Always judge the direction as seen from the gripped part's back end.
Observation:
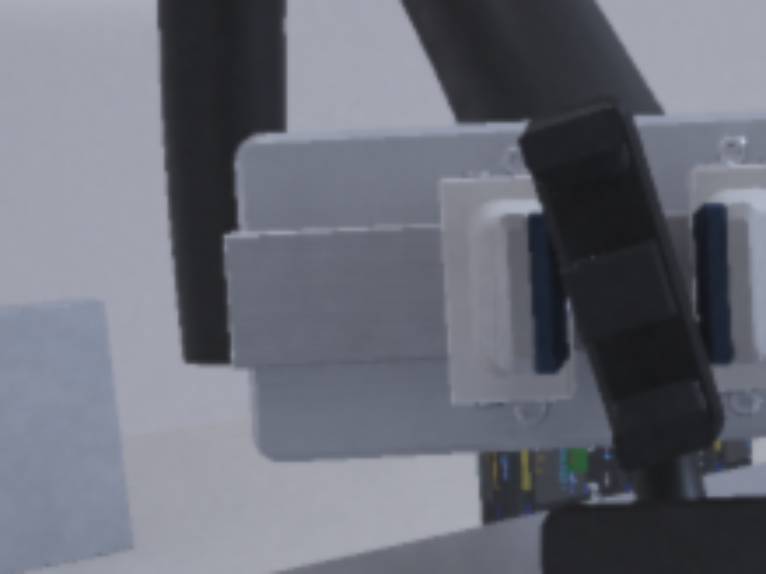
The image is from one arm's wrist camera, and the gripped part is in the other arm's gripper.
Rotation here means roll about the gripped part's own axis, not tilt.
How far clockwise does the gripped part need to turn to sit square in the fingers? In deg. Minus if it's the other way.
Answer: -14.4
